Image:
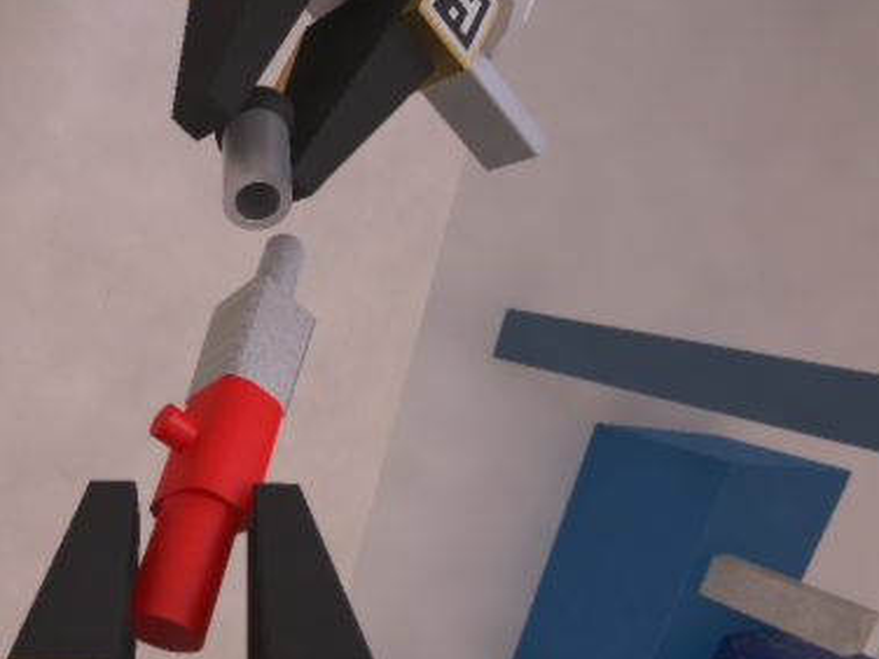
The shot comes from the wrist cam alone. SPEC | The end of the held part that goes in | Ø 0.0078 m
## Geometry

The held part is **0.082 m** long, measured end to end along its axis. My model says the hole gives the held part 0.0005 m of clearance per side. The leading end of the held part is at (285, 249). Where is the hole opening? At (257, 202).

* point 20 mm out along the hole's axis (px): (259, 277)

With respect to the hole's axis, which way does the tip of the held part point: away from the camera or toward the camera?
away

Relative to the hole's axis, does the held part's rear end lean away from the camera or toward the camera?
toward
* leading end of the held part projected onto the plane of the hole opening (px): (283, 212)

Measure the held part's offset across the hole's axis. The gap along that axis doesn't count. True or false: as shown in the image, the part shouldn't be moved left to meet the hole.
False

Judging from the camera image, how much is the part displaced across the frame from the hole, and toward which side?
5.0 mm toward the right
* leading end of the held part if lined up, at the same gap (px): (258, 239)

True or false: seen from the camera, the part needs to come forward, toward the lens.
True

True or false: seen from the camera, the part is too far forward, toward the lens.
False

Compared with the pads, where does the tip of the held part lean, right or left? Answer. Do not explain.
right

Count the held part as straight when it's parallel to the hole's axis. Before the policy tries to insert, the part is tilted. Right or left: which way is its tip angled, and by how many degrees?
Right, 14.4 degrees

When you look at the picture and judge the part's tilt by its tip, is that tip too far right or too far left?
The tip is too far right.
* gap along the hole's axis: 10.2 mm
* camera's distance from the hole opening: 17.0 cm
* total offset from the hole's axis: 5.9 mm
